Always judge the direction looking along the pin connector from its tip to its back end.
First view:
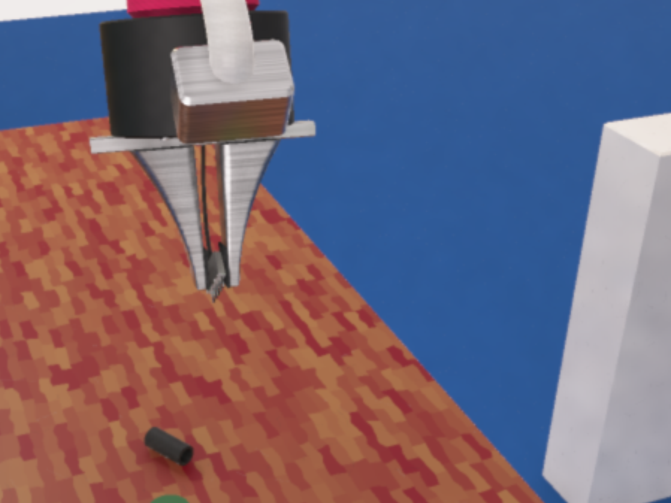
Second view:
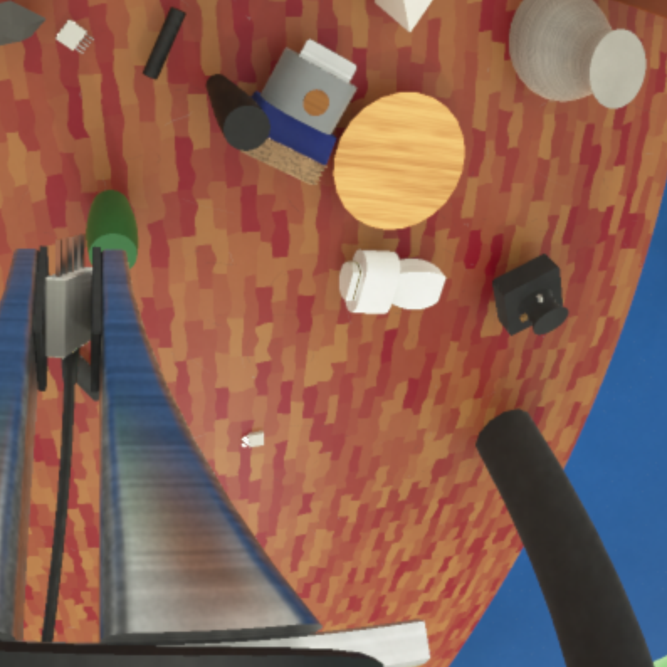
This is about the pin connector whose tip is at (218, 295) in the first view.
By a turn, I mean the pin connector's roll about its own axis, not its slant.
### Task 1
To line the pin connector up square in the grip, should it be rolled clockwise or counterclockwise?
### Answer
counterclockwise
